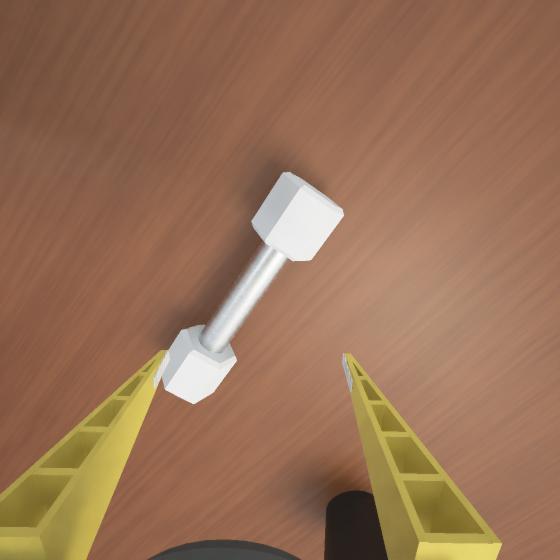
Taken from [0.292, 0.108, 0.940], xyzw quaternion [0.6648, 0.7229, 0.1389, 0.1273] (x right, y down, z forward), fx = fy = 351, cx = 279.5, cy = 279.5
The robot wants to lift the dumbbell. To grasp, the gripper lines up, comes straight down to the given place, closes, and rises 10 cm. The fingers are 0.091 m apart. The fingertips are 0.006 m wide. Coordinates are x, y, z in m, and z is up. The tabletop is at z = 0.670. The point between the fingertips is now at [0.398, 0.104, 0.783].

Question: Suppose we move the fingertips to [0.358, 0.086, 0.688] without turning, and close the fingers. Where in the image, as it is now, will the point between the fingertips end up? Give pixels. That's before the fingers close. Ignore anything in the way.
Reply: [242, 235]

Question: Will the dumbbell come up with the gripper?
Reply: No

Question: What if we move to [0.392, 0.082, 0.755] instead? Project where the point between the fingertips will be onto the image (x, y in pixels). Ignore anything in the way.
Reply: [222, 318]

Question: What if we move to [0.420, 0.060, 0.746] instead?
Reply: [188, 347]
